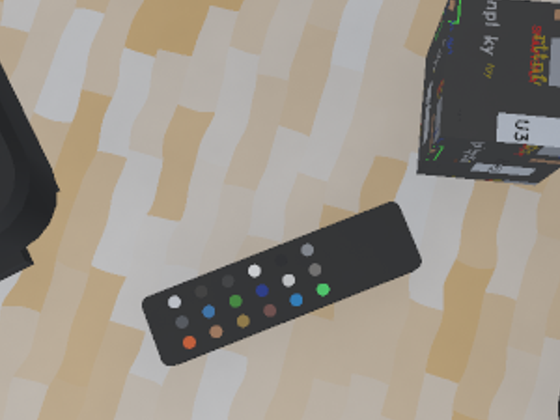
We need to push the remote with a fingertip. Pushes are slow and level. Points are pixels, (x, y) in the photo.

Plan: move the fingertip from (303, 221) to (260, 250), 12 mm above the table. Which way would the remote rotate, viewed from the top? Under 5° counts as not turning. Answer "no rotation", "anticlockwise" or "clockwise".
no rotation
